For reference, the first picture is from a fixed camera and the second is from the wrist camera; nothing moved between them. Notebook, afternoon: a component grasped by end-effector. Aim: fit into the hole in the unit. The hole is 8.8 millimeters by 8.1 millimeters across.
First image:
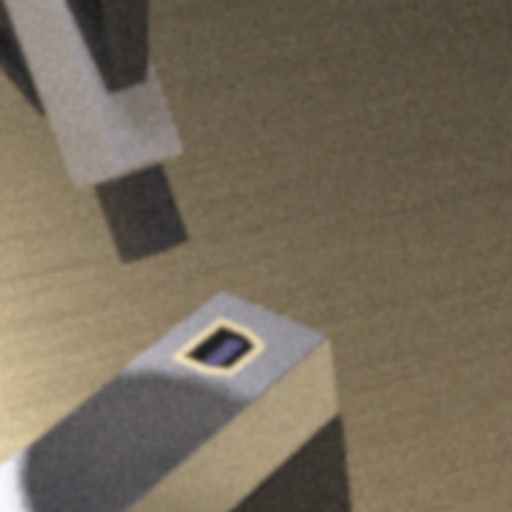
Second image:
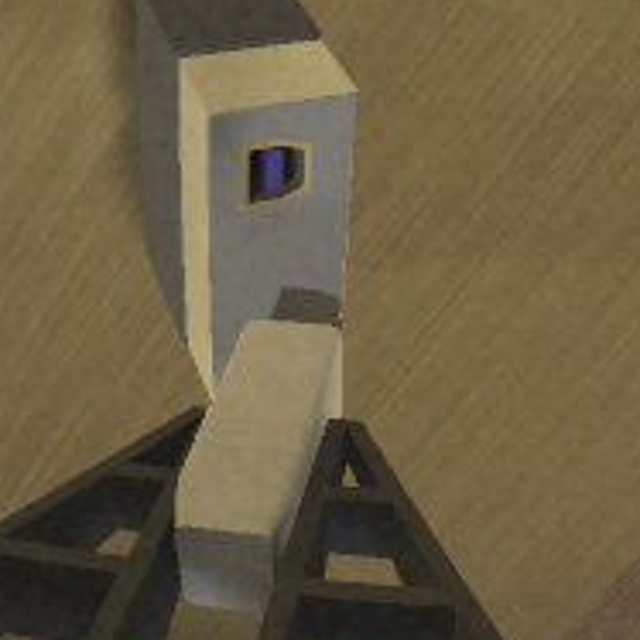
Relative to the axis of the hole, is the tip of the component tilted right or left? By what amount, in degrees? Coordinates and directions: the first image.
right, 11.0 degrees
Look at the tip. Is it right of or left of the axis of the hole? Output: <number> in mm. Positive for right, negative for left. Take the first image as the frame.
-7
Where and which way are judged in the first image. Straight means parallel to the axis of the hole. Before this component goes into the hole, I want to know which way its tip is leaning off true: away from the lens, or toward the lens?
Toward the lens
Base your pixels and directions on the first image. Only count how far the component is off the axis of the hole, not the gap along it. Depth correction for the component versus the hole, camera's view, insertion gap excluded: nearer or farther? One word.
farther
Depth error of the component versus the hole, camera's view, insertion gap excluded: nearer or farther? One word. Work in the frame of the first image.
nearer
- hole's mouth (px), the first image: (222, 349)
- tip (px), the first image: (159, 251)
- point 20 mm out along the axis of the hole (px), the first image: (206, 240)
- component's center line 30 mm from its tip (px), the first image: (84, 47)
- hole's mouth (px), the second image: (276, 172)
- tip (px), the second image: (312, 316)
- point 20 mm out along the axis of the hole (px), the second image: (328, 263)
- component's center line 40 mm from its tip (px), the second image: (243, 515)
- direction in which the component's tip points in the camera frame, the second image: [-0.01, -0.34, 0.94]
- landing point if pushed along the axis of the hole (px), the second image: (258, 216)
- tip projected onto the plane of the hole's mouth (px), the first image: (178, 369)
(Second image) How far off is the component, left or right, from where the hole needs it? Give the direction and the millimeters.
5 mm left
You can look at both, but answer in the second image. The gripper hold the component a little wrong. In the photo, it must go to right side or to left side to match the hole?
Right side
